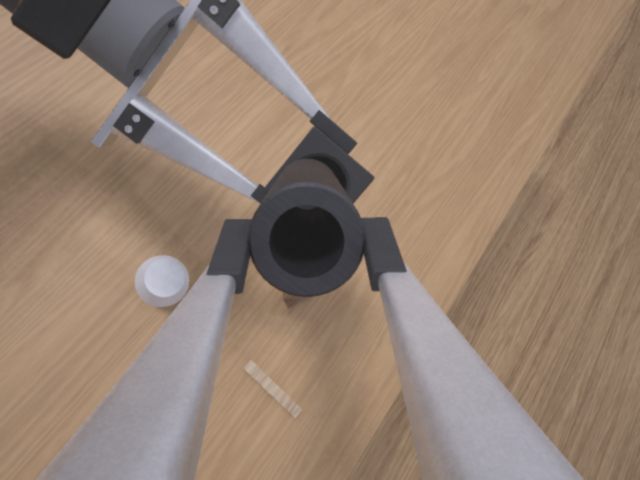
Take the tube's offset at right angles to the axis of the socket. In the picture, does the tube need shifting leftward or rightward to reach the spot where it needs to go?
It needs shifting rightward.
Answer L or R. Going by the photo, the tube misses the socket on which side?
L
